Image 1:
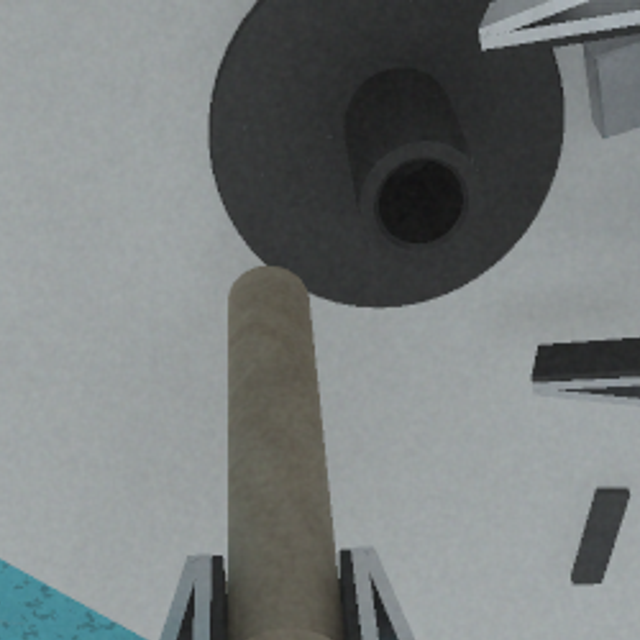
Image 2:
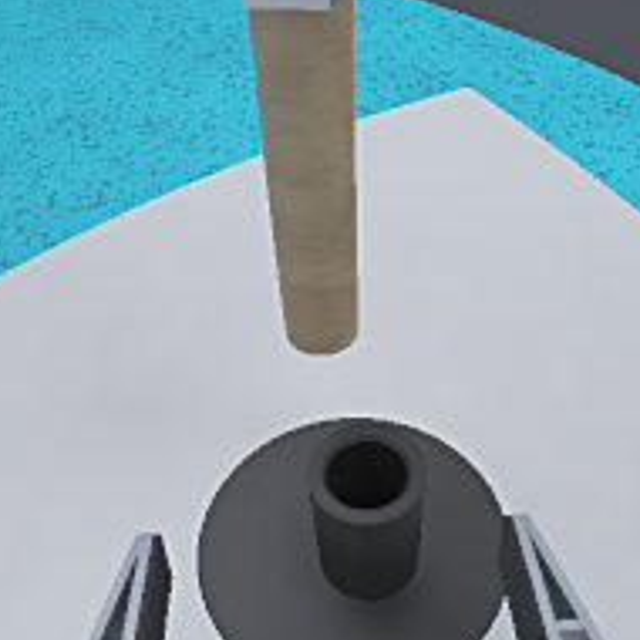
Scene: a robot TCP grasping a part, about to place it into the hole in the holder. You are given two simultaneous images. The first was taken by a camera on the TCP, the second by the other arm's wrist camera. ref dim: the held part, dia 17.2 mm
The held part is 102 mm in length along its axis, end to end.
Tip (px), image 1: (269, 303)
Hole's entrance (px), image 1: (421, 205)
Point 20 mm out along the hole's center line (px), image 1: (435, 251)
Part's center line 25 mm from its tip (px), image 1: (272, 369)
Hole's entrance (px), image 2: (367, 471)
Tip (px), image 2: (322, 328)
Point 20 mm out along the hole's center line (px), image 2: (365, 416)
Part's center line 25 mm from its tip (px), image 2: (316, 248)
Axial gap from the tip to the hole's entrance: 7.6 mm
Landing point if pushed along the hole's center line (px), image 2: (323, 349)
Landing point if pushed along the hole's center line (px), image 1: (268, 285)
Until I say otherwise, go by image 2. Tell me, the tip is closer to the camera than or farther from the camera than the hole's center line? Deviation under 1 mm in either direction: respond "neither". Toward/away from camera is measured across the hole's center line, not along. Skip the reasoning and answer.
Farther
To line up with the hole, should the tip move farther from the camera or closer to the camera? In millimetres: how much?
35.6 mm closer
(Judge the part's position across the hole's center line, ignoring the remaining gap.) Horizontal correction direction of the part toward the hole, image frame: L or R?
R
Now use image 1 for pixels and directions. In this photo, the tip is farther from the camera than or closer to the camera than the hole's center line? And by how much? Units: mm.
11.8 mm farther
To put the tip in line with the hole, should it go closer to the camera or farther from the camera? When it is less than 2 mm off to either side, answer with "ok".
Closer
